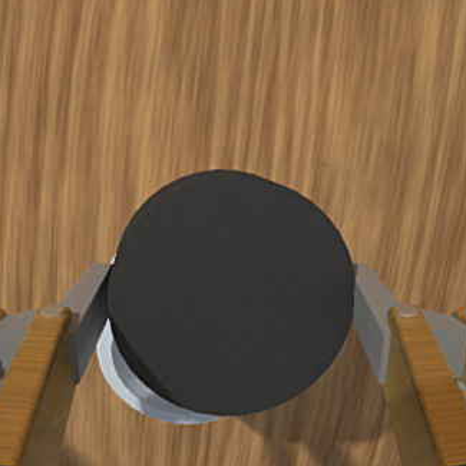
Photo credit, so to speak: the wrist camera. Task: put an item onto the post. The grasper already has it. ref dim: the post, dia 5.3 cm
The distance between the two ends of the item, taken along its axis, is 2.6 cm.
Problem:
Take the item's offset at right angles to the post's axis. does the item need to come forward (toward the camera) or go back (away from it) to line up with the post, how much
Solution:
back, 31.4 mm
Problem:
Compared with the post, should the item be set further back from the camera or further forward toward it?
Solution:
Further back
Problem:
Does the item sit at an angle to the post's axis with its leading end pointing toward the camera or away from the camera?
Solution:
Away
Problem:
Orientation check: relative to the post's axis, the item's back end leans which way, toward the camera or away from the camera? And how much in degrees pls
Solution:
Toward, 8.6°
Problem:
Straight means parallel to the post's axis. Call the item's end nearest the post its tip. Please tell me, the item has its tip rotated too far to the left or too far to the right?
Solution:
Too far to the left.
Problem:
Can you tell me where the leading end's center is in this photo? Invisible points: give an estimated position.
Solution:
[221, 275]
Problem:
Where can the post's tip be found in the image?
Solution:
[182, 356]
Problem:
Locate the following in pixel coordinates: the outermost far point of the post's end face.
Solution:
[176, 422]
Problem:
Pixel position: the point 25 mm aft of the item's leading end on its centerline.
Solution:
[234, 301]
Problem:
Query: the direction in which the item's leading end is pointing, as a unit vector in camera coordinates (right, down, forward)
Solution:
[-0.13, -0.06, 0.99]
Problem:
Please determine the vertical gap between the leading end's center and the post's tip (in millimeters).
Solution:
9.9 mm
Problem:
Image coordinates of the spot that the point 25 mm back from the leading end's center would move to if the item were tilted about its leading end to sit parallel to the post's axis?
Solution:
[220, 316]
